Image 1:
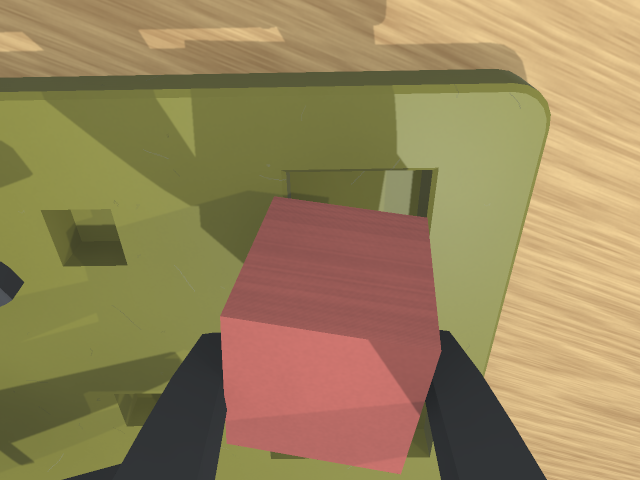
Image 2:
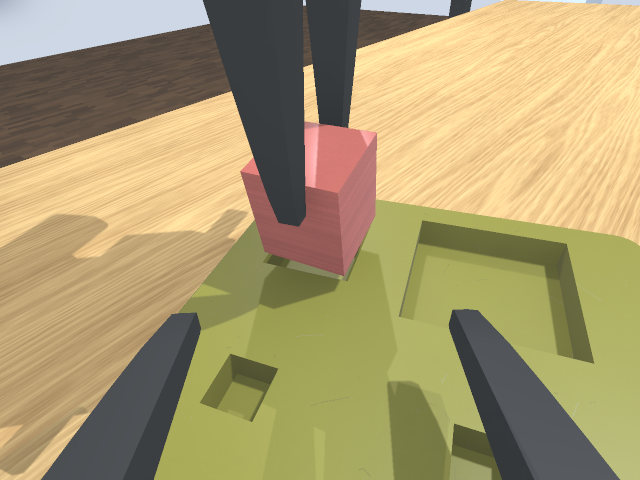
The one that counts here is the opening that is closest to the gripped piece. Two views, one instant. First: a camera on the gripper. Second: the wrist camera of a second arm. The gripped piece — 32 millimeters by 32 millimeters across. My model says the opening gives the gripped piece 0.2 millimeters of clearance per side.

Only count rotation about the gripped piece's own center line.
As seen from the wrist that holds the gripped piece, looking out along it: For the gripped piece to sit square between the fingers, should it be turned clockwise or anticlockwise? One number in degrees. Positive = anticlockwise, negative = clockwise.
6

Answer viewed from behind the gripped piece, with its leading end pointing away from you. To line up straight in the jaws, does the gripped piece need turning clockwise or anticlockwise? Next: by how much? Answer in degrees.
6° anticlockwise

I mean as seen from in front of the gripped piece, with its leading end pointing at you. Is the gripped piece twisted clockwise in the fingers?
no

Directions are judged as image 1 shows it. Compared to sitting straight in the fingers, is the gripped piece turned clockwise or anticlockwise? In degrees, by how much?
6° clockwise
